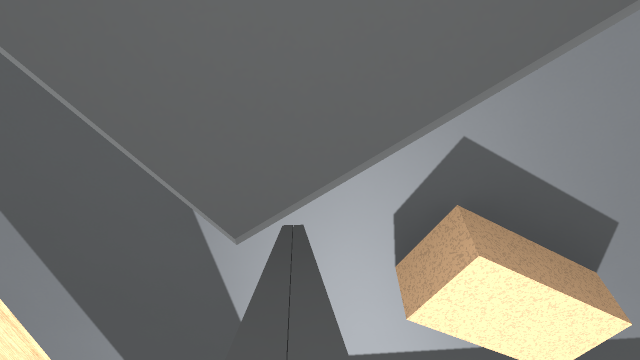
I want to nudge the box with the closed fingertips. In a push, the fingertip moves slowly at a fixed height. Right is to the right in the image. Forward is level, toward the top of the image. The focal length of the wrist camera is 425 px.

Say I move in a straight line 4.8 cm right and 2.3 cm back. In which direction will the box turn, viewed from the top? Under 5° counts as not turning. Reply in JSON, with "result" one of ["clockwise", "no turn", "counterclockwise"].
{"result": "no turn"}

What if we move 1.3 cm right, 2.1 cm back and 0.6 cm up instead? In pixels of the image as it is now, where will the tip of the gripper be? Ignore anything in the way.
[342, 307]

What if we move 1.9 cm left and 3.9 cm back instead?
[238, 328]
